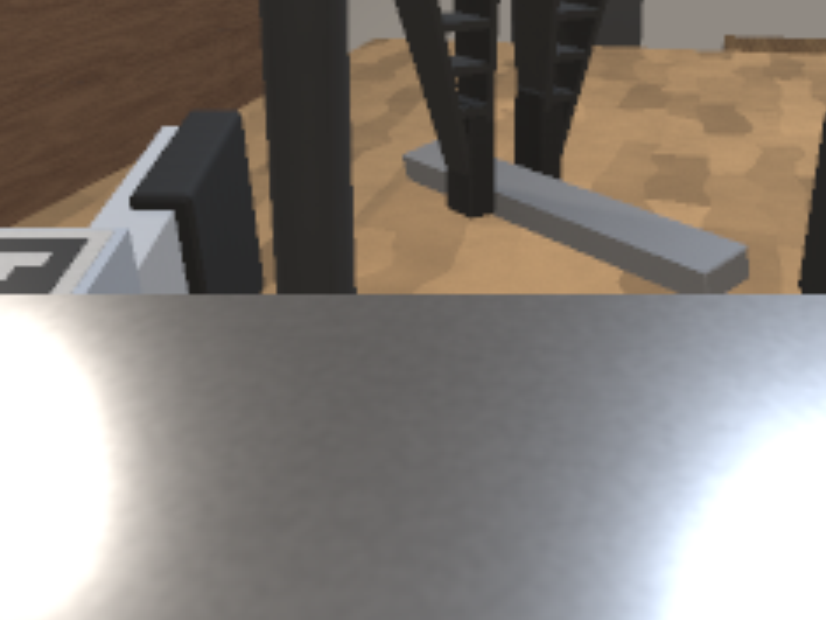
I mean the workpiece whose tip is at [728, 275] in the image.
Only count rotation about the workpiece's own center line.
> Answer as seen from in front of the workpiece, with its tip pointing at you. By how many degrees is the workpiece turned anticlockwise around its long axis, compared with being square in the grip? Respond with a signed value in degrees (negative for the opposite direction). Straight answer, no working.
12.9

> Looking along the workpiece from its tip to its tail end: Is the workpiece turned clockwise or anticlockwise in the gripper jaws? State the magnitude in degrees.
Anticlockwise, 12.9°

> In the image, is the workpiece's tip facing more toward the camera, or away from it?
Toward
